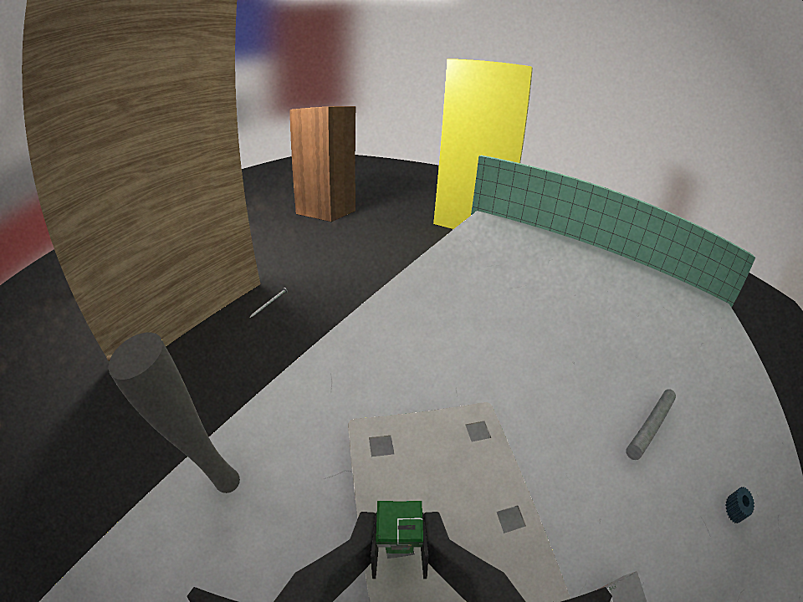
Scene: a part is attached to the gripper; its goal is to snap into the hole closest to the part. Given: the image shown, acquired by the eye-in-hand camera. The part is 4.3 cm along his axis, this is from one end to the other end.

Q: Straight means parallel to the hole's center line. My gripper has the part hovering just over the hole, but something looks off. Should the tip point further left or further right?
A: Further left.

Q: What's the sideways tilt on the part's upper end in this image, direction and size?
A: Left, 3°

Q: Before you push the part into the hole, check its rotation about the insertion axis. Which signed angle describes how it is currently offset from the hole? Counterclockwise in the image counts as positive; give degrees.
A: -10°

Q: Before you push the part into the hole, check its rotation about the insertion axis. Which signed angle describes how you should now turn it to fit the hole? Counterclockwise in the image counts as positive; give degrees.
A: +10°

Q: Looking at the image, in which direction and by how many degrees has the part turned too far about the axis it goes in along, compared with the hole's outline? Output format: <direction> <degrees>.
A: clockwise 10
